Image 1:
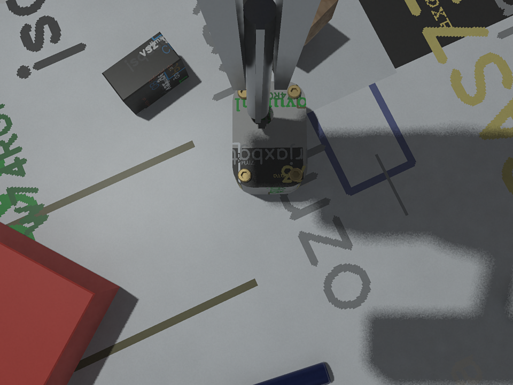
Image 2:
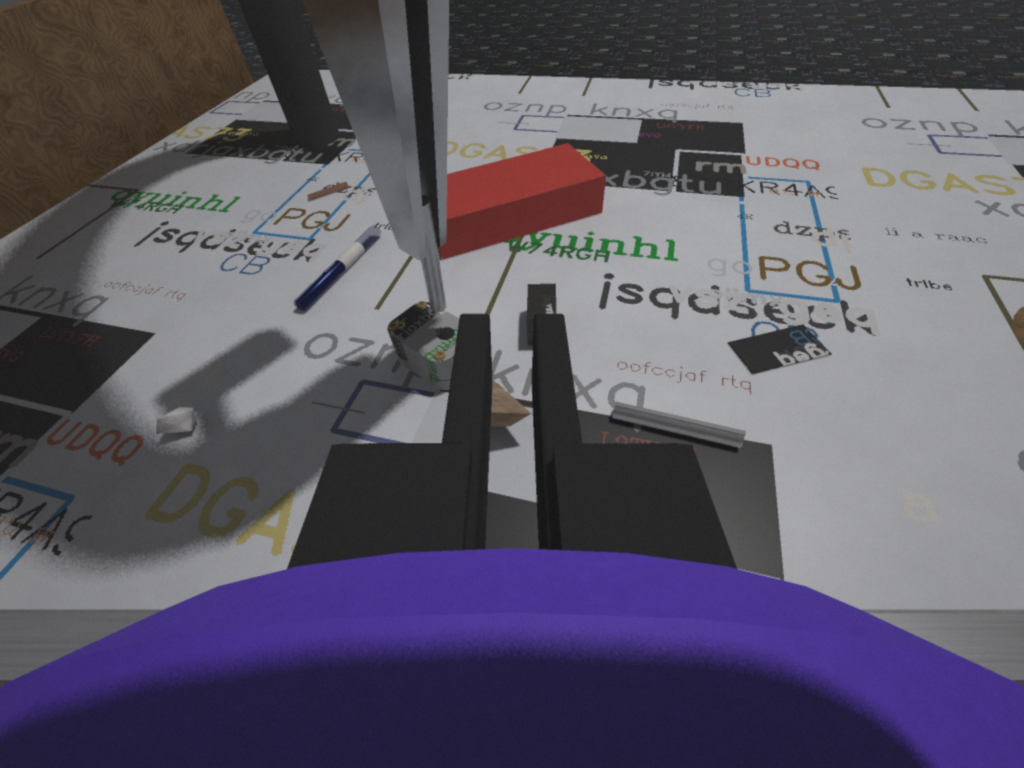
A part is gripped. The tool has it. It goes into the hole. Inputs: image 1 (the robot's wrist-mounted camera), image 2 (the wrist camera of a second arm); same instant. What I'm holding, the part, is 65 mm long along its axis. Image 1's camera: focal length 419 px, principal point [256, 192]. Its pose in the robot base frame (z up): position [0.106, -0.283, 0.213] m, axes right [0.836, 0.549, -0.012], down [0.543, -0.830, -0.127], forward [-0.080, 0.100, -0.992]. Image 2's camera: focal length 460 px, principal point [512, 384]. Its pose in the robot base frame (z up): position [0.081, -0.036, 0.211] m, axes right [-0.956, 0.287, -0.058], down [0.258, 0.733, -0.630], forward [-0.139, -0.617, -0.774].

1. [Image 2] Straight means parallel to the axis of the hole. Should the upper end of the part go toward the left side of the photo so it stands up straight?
Yes

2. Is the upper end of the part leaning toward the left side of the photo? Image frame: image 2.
No

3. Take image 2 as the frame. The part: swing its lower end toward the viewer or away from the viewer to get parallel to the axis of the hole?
toward

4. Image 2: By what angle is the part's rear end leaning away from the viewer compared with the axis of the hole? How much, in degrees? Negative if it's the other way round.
-5

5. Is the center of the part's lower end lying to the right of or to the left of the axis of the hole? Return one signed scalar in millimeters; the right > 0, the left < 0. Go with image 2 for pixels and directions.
0

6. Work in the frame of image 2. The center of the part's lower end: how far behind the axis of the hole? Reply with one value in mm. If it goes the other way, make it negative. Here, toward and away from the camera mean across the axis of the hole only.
4

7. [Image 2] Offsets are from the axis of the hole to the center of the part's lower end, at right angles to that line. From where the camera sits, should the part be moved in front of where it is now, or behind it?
in front

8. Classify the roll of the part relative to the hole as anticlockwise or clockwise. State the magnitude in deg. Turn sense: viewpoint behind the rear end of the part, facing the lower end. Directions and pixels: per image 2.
0°
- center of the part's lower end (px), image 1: [257, 109]
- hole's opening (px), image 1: [262, 114]
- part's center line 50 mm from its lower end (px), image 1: [259, 41]
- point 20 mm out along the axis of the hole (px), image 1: [262, 99]
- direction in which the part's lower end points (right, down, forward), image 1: [-0.01, 0.22, 0.98]
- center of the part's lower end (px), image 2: [438, 306]
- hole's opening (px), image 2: [445, 333]
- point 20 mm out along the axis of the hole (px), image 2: [439, 306]
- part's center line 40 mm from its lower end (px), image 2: [427, 247]
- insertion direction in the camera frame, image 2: [0.06, 0.63, 0.77]
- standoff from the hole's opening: 17 mm
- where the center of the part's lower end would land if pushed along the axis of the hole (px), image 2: [443, 328]
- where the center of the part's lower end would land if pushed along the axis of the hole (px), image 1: [258, 121]

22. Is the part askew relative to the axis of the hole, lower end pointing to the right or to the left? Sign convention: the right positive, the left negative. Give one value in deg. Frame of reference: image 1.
-1
